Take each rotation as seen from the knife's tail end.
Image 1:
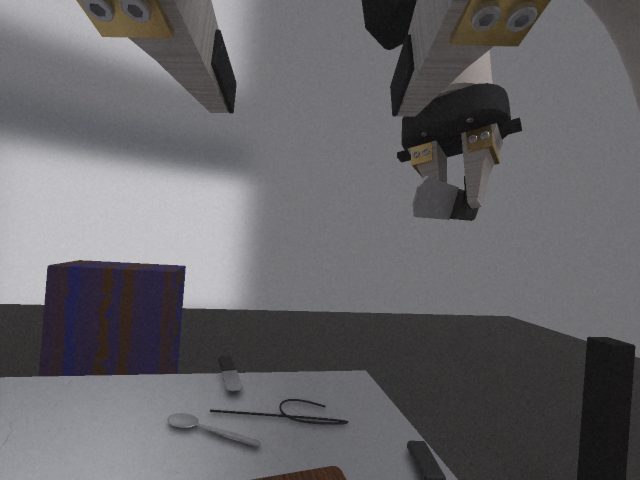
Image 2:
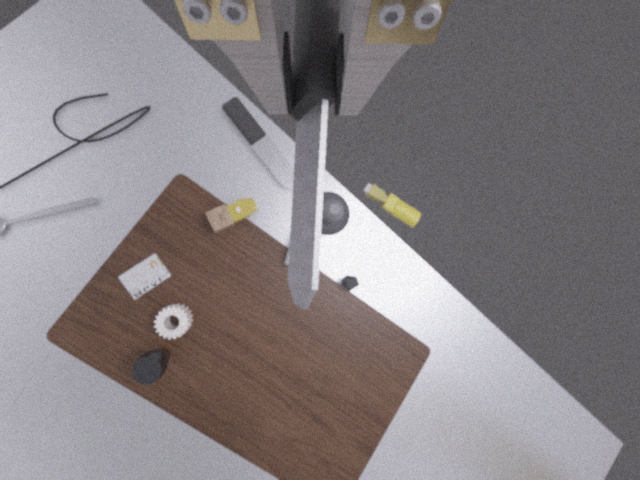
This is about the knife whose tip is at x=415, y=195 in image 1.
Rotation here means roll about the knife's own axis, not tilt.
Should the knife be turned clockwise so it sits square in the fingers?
yes
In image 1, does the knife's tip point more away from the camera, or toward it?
toward
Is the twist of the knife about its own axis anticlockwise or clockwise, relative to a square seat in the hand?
anticlockwise
